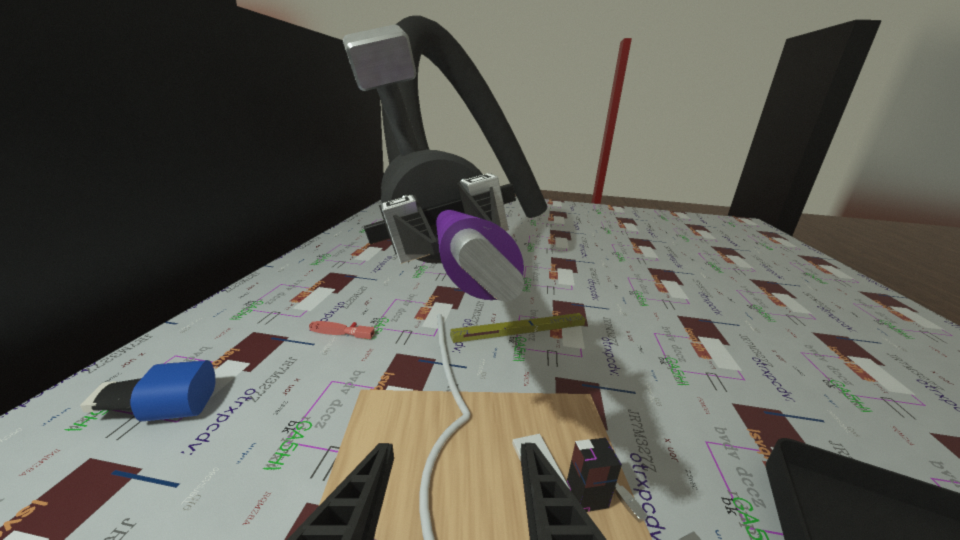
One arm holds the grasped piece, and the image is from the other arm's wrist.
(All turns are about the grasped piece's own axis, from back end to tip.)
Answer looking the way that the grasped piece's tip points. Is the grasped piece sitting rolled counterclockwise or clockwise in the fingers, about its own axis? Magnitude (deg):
30° clockwise

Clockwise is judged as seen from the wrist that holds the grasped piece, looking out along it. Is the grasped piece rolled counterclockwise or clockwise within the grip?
Clockwise

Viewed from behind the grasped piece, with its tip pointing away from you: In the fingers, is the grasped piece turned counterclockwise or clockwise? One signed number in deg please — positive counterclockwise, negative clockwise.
-30
